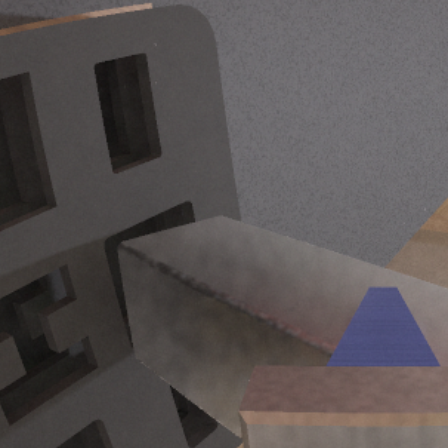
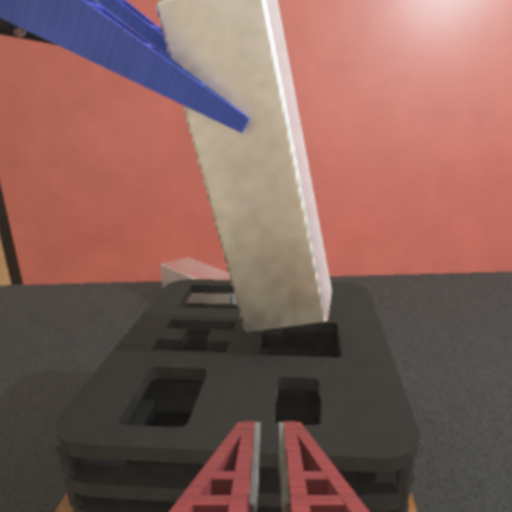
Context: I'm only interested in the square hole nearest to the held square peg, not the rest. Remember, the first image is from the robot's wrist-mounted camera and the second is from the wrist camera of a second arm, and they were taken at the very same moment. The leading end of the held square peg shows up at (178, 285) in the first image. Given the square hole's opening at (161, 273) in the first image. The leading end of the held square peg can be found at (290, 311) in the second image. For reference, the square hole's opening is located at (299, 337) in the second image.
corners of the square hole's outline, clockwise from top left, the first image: (102, 240), (191, 198), (211, 300), (132, 350)
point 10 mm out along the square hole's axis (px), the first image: (181, 277)
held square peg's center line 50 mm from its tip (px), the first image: (278, 338)
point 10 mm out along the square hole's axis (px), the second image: (300, 318)
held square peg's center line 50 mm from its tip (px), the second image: (266, 205)
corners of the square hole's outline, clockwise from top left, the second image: (263, 320), (337, 322), (342, 357), (256, 354)
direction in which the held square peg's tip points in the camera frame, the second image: [0.22, 0.90, 0.39]
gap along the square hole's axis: 13.2 mm
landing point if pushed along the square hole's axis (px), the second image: (290, 337)
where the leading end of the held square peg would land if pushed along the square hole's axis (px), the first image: (151, 279)

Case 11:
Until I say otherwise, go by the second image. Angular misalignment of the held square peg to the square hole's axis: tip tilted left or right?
right

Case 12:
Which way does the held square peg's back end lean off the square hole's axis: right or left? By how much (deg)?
left, 13 degrees

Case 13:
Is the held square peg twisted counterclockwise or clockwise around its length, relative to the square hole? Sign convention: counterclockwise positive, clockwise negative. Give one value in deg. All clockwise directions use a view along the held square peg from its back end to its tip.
-6

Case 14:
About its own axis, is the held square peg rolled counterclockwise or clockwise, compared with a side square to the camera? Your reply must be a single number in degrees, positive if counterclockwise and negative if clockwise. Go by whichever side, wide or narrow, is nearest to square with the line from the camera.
-12

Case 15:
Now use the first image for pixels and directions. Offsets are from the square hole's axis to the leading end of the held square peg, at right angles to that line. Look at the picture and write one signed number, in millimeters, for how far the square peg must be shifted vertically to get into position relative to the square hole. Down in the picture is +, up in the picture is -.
-2.6 mm

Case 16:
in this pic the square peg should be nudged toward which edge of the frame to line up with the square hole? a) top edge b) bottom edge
a
